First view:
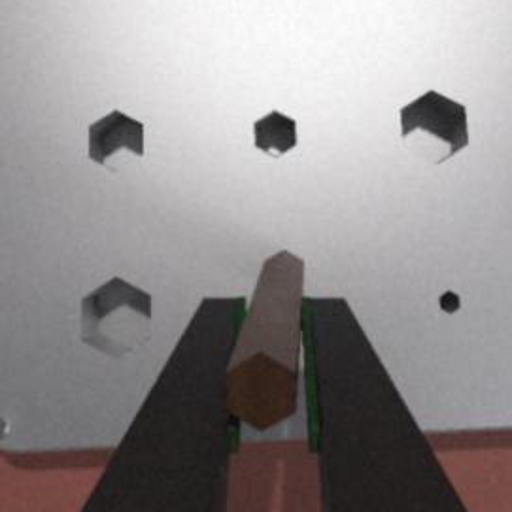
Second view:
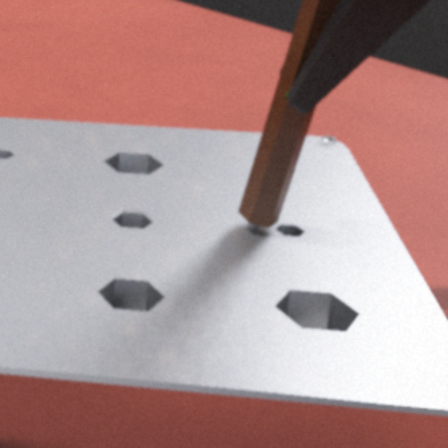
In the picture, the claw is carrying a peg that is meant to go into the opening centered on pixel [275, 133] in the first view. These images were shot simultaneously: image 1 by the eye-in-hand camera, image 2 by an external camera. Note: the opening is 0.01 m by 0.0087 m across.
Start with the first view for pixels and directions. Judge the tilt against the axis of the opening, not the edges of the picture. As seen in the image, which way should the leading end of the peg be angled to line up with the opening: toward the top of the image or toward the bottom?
bottom
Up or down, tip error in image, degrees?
Up 10°
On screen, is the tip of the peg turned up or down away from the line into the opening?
up
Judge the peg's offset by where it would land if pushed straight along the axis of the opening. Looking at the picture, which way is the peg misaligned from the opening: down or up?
Down
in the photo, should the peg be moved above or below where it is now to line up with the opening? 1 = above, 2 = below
1
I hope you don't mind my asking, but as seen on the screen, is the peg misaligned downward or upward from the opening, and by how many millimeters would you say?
Downward, 30 mm
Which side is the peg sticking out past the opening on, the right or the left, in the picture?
right
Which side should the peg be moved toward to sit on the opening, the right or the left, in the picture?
left
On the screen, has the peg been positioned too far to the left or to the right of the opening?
It has been positioned too far to the right.
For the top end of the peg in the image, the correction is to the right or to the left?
right
